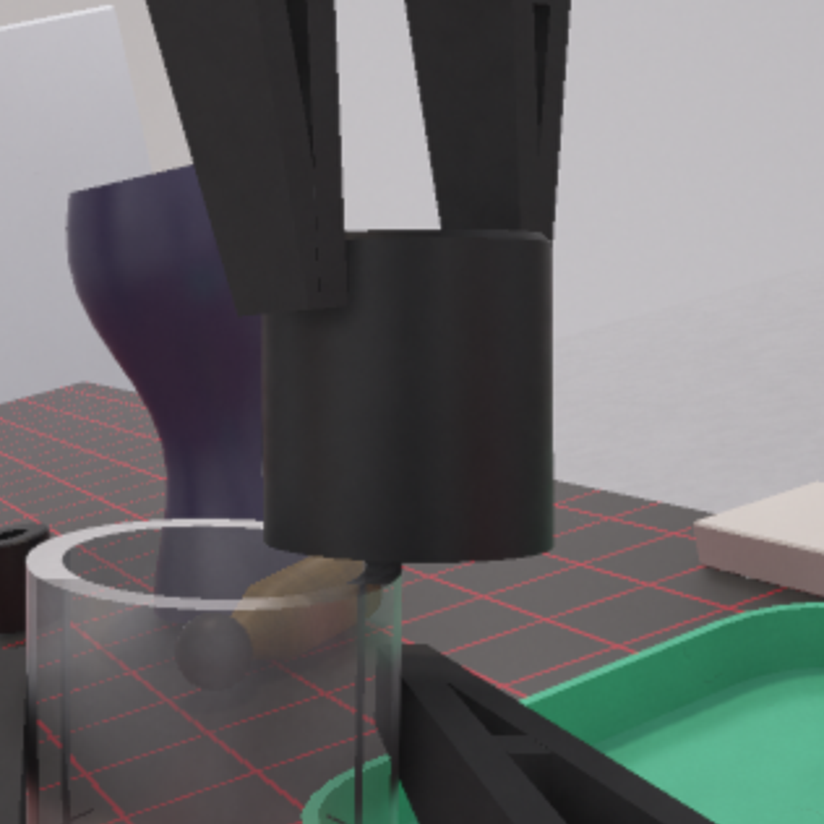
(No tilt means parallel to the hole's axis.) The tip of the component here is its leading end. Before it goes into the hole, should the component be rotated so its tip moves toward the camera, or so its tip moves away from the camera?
It should be rotated so its tip moves away from the camera.
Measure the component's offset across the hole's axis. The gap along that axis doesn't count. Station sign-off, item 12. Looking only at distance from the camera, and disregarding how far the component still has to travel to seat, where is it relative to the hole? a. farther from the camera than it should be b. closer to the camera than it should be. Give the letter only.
a
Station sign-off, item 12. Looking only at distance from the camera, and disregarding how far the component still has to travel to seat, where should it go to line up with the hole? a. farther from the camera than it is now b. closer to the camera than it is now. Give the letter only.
b
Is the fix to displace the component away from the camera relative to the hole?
No
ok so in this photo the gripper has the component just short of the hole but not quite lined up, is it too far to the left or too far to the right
too far to the right
